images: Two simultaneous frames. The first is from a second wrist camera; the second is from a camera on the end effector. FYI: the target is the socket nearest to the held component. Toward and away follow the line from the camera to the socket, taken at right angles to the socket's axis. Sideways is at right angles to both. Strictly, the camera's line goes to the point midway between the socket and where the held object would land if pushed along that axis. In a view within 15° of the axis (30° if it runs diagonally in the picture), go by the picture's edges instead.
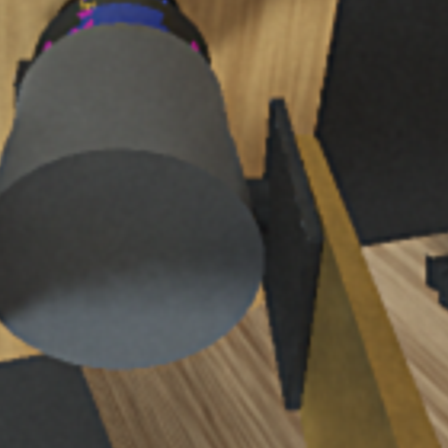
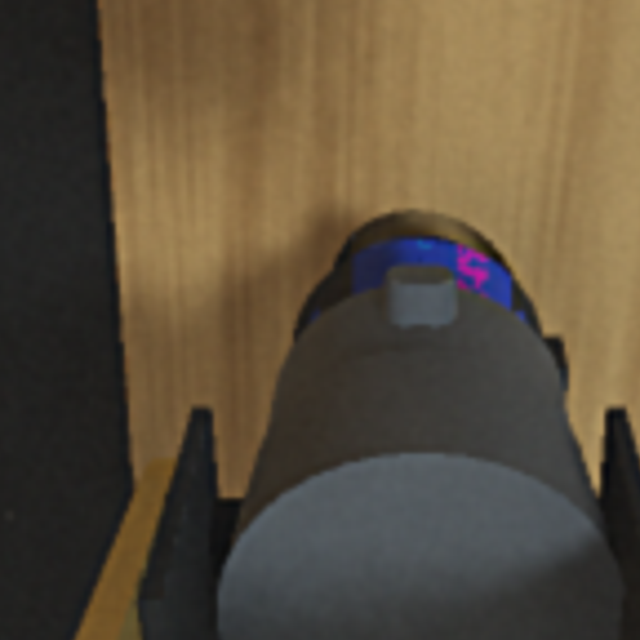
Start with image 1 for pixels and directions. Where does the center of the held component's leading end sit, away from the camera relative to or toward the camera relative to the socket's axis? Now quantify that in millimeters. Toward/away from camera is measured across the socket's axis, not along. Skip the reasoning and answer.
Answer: 0 mm
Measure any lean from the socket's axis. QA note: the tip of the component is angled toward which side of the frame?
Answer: Right
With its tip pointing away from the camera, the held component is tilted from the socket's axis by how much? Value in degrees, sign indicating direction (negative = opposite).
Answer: 7
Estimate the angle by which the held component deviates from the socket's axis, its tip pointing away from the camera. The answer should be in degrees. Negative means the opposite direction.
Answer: 7
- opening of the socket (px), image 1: [117, 38]
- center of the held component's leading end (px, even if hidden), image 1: [121, 44]
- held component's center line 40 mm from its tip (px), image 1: [119, 220]
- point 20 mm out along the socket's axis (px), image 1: [155, 108]
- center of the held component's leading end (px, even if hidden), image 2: [417, 316]
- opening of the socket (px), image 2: [424, 301]
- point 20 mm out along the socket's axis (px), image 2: [370, 393]
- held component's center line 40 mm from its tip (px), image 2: [420, 556]
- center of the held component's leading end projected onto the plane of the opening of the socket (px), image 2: [424, 304]
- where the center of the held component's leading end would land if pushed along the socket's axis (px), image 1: [117, 36]
